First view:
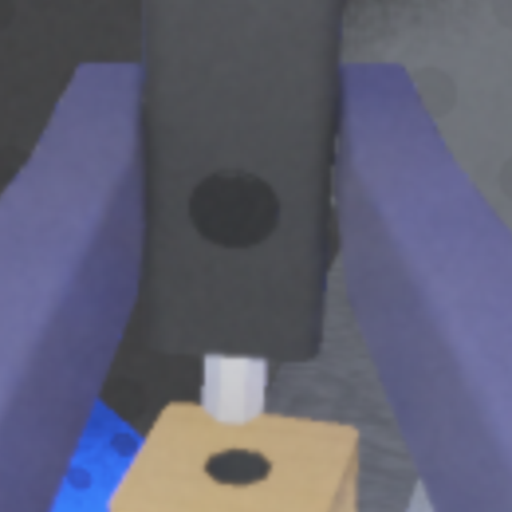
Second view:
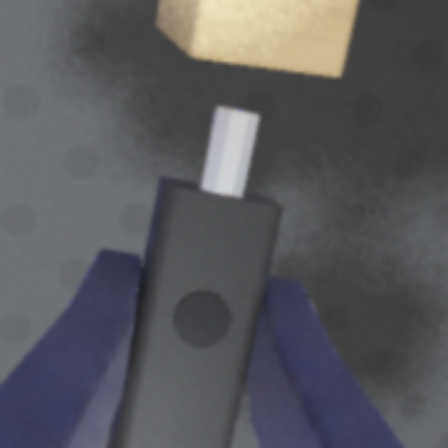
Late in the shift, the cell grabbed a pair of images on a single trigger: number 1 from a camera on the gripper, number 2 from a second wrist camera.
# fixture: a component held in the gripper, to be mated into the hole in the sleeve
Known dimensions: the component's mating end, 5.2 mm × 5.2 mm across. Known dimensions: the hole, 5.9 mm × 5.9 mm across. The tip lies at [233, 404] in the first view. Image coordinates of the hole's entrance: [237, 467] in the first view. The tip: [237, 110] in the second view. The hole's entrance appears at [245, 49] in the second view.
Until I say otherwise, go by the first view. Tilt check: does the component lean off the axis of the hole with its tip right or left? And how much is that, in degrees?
Left, 1.5 degrees
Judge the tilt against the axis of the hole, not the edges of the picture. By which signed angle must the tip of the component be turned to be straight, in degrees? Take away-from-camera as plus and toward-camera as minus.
-10.5°
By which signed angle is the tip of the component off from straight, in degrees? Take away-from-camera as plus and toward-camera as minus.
+10.5°
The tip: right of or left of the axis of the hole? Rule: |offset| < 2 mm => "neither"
neither
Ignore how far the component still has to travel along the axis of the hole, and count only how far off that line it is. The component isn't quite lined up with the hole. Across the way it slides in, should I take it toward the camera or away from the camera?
away
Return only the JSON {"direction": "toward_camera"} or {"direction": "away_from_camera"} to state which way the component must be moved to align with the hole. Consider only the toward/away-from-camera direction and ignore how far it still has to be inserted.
{"direction": "away_from_camera"}
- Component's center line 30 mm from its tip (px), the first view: [242, 114]
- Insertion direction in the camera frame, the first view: [-0.01, 0.92, 0.38]
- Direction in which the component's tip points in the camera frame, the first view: [-0.04, 0.84, 0.54]
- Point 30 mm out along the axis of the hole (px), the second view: [201, 278]
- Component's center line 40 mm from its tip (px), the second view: [173, 418]
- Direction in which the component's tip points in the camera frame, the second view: [0.20, -0.96, -0.19]
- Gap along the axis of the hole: 7 mm
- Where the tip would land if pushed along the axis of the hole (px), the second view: [248, 52]
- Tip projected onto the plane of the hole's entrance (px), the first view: [234, 473]
